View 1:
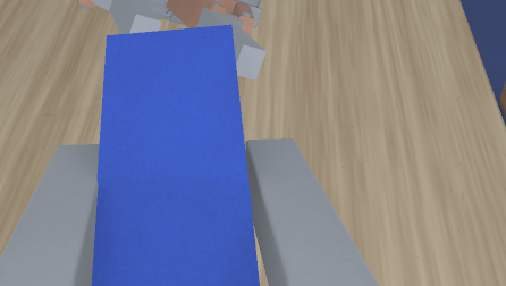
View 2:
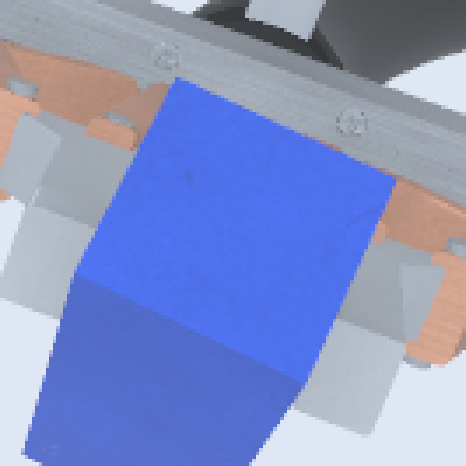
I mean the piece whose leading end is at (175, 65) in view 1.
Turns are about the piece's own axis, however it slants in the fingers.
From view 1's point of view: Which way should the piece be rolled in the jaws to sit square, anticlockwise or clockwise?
Clockwise
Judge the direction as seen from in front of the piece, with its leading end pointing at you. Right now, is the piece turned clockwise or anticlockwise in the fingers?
Clockwise
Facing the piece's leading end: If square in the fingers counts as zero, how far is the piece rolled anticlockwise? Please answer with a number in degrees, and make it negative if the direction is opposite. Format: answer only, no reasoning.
-6
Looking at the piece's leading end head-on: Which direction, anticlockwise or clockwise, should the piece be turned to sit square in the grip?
Anticlockwise
